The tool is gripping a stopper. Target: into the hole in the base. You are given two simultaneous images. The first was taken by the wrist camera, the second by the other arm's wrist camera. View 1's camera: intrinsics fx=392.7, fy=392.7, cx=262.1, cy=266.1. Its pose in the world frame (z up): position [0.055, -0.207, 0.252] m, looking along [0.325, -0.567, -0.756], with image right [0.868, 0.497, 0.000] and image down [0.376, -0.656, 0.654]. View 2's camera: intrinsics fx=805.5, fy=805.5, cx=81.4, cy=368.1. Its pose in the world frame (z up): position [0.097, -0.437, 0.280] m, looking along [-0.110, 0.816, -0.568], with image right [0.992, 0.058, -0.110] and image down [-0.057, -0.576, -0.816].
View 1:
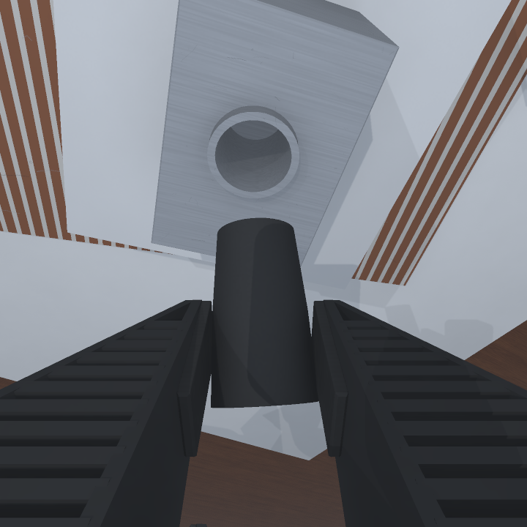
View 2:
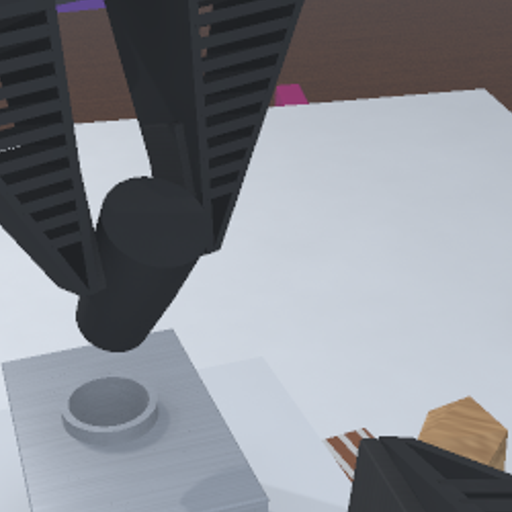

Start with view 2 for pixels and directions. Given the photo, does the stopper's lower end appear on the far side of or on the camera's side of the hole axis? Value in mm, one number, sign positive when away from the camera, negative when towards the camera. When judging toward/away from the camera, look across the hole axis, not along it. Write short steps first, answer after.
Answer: View 2: tip at (112, 319), hole at (108, 400)
View 1: tip at (255, 233), hole at (253, 158)
Let g be the gap along the axis, d the offset away from view 2's camera, and s the offset to the right in view 2
s ≈ 3.6 mm
In view 2 it looks 20.8 mm out along the axis: 0.8 g + 0.6 d - 0.01 s = 20.8
In view 1 it looks 18.5 mm out along the axis: 0.43 g - 0.84 d + 0.33 s = 18.5
Solving: g = 30.0 mm, d = -5.3 mm
So: -5.3

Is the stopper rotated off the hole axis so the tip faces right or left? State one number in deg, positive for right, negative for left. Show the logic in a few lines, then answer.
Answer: Tip at (112, 319)
30 mm back along its center line: (142, 251)
If it were straight, that would be at (101, 212)
The difference has a component of 35.2 px right
At about 4.31 px/mm, that's 35.2 / 4.31 = 8.2 mm
Its tail end leans asin(8.2 / 30) = 16° that way, so its tip points left
So: -16

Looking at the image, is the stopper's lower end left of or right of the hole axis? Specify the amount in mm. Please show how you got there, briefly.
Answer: Tip at (112, 319), hole at (108, 400)
Gap along the axis ≈ 30.1 mm
Pushed straight in, it lands at (122, 410)
Its miss has a component of 12.6 px right
Scale that way ≈ 3.54 px/mm
Offset = 12.6 / 3.54 = 3.6 mm
So: right, 3.6 mm

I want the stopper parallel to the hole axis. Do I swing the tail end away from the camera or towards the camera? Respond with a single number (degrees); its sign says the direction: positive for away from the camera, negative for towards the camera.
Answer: 28

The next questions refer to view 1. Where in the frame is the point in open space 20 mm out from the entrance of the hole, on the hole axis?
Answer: (252, 192)

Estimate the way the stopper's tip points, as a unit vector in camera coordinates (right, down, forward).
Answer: [-0.06, -0.95, 0.29]

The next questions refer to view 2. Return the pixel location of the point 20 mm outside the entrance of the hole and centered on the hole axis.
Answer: (101, 342)

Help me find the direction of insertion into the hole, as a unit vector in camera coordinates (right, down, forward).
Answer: [0.11, 0.82, 0.57]

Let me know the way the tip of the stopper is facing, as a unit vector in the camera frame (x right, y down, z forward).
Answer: [-0.19, 0.46, 0.87]

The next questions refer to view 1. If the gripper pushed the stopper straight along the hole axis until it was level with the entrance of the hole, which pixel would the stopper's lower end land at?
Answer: (257, 177)

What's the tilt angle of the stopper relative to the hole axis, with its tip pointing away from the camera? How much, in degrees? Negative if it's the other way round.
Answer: -32

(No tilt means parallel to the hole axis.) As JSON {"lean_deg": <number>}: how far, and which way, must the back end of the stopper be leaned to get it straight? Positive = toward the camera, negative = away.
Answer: {"lean_deg": 32}

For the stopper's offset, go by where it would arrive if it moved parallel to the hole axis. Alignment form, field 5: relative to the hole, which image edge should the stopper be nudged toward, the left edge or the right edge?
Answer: Left edge

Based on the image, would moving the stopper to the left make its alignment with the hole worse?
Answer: No
